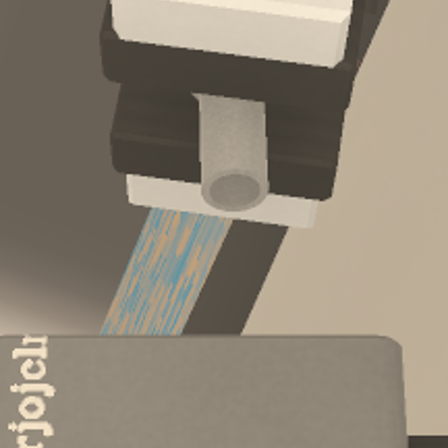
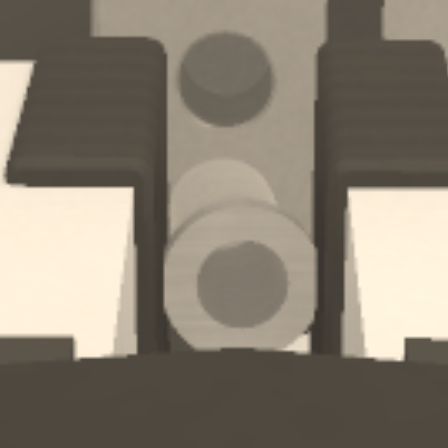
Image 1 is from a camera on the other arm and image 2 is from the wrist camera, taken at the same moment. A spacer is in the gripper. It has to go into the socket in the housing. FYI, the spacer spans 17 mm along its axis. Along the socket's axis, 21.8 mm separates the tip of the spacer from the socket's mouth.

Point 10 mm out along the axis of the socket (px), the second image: [224, 110]
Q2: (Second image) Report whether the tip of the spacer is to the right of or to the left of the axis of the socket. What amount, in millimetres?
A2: 0.0 mm
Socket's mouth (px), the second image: [225, 81]
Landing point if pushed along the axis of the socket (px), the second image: [224, 134]
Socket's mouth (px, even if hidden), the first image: [195, 378]
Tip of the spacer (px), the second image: [221, 210]
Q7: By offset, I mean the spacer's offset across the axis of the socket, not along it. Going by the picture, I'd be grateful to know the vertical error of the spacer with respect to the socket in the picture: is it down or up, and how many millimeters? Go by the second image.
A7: Down, 4.2 mm
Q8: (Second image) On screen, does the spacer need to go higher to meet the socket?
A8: Yes
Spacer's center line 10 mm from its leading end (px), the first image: [232, 116]
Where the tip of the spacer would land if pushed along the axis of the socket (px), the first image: [237, 378]
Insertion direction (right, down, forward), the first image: [0.00, 0.95, -0.31]
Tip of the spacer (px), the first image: [234, 190]
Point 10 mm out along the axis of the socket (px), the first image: [195, 290]
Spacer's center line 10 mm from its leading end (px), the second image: [233, 251]
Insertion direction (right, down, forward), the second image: [-0.01, -0.28, 0.96]
